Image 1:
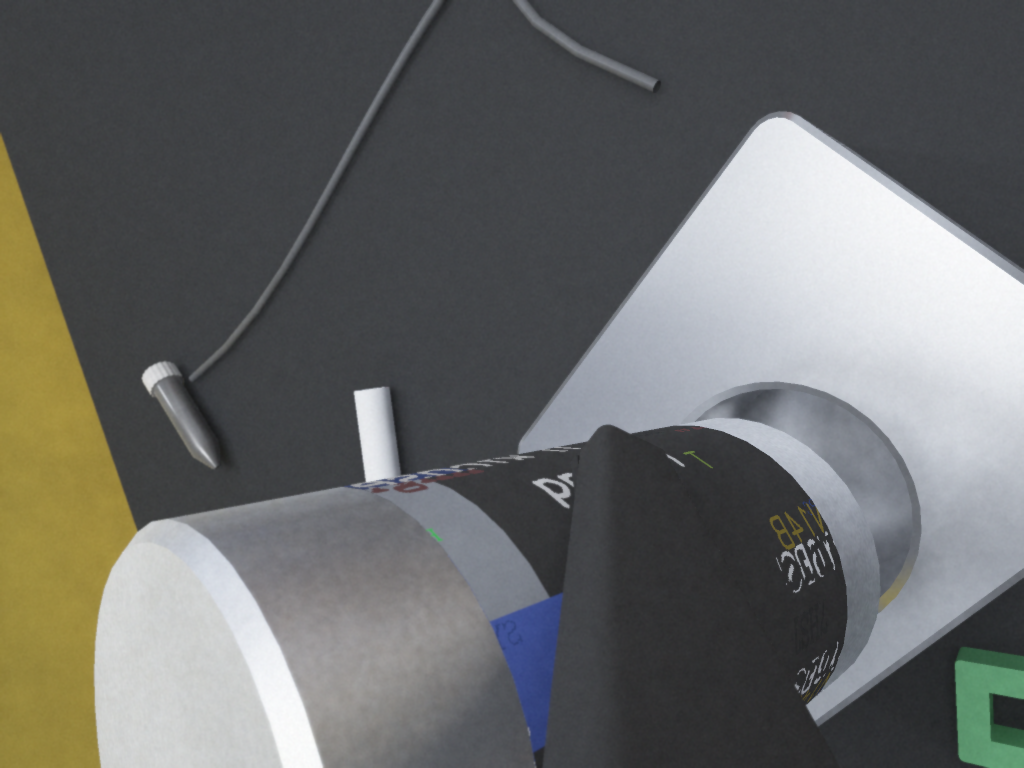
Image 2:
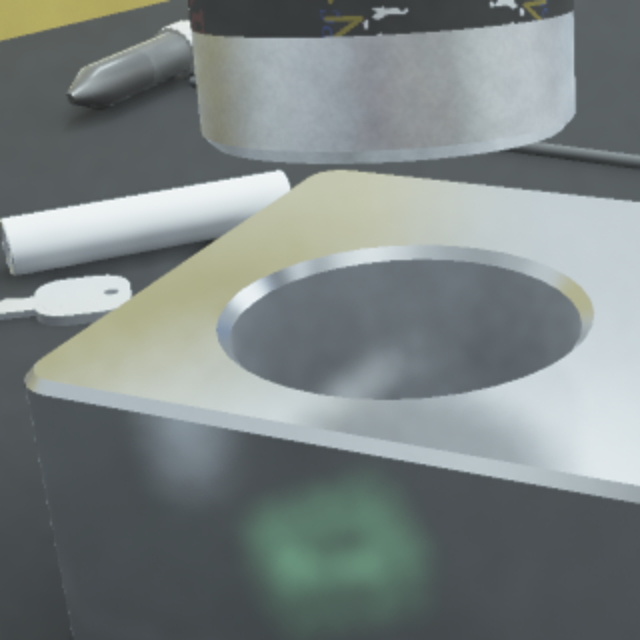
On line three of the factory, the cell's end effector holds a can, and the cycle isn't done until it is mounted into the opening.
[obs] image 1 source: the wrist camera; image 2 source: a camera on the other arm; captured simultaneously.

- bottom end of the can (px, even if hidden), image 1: x=738, y=553
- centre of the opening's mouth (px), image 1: x=775, y=509
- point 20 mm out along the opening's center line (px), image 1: x=747, y=530
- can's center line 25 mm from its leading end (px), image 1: x=672, y=583
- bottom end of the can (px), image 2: x=389, y=133
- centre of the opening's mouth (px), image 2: x=405, y=314
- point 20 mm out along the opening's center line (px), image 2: x=399, y=200
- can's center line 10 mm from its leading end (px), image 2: x=385, y=67
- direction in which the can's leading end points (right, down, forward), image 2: [0.05, 0.93, 0.36]
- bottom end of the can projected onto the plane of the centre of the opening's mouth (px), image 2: x=399, y=320
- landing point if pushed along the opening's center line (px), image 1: x=783, y=516

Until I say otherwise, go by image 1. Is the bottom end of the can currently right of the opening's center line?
yes

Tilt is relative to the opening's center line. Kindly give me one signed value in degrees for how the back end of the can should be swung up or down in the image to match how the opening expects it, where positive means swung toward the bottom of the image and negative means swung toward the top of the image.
+2°

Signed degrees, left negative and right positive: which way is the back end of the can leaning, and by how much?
-9°

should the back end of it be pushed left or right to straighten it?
right

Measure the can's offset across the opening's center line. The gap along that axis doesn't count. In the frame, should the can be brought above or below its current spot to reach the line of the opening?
Above

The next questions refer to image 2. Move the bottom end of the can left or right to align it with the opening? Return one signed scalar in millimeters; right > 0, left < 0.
+1.0

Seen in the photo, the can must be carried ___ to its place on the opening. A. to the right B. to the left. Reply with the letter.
A
